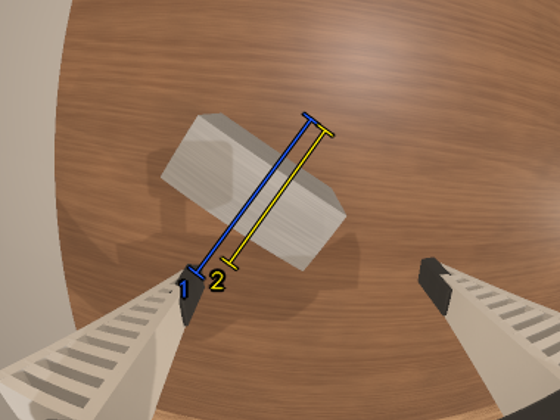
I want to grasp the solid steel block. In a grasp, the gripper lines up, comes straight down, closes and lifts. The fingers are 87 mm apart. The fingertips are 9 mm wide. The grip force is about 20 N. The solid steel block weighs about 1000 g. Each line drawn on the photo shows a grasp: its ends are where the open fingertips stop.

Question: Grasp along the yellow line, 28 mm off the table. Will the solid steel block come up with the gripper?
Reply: Yes
